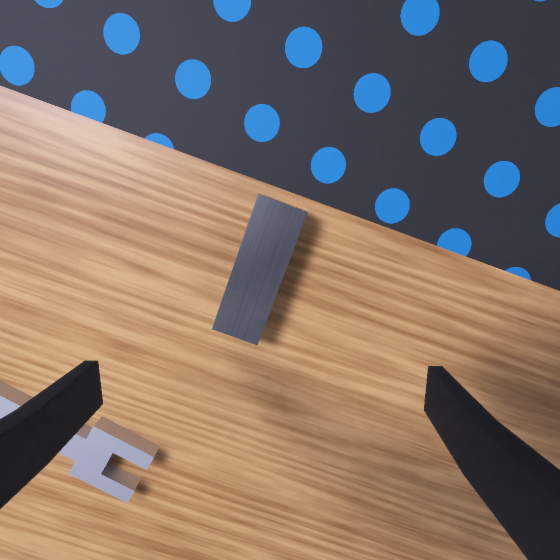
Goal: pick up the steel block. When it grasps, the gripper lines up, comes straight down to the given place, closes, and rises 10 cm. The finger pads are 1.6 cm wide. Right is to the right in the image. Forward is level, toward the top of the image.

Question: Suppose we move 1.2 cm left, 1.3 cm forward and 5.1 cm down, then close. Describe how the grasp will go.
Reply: The fingers miss it, and close on air.

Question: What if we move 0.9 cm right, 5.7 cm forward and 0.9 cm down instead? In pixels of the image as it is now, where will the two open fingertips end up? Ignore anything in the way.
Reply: (122, 209) and (459, 210)
